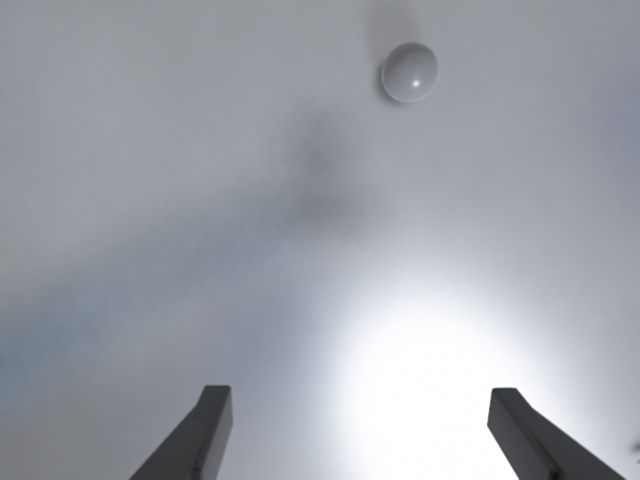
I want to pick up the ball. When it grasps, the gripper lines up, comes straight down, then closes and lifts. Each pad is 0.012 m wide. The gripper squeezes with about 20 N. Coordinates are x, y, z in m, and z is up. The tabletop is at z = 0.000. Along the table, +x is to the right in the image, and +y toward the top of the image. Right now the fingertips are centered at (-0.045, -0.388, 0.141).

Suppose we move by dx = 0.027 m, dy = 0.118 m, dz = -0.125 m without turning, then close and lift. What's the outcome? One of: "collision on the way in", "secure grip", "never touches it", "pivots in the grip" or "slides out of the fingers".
secure grip
